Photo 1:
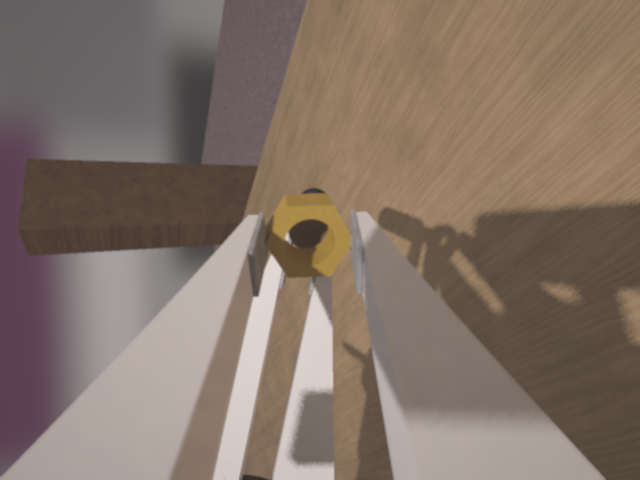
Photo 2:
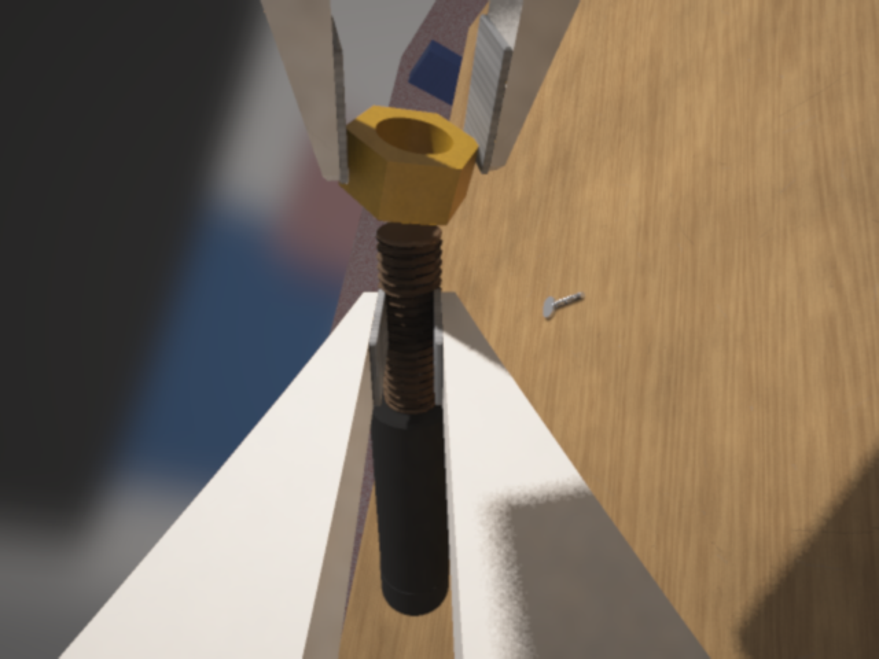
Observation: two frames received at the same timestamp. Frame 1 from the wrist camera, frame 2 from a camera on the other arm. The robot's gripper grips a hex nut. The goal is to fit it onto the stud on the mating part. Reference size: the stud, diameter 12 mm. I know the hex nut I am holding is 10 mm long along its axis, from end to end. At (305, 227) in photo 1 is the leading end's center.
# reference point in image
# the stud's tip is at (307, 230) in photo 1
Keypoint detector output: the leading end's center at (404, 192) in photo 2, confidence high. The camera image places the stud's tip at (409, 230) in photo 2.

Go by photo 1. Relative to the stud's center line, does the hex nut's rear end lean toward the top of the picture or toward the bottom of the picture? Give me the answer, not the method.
Down
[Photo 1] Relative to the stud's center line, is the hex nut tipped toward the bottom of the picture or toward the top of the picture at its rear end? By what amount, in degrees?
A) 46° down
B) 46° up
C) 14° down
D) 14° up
C
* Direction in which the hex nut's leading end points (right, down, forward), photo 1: [-0.13, -0.39, 0.91]
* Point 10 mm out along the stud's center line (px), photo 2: (408, 172)
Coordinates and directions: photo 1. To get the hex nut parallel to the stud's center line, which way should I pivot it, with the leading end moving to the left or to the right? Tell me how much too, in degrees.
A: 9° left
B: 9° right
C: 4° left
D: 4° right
B
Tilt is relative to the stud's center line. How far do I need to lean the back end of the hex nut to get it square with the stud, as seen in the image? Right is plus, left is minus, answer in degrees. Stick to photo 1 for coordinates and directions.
-9°
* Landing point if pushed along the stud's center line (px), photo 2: (404, 227)
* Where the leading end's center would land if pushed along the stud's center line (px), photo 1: (306, 224)
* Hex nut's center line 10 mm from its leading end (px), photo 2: (414, 136)
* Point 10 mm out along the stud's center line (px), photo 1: (306, 235)
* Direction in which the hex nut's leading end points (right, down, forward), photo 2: [-0.20, 0.71, 0.68]
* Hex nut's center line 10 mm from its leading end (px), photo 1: (310, 242)
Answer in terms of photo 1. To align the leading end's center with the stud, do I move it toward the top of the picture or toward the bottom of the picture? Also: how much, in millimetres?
1.5 mm down
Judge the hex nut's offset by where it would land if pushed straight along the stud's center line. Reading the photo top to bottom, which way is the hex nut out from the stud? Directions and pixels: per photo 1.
Toward the top
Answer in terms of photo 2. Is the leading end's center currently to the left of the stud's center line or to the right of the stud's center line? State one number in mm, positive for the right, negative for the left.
-0.7
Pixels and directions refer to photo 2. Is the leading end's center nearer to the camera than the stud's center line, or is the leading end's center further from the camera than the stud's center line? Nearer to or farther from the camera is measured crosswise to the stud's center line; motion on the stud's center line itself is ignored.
Further
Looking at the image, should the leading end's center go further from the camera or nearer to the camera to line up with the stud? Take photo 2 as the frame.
Nearer
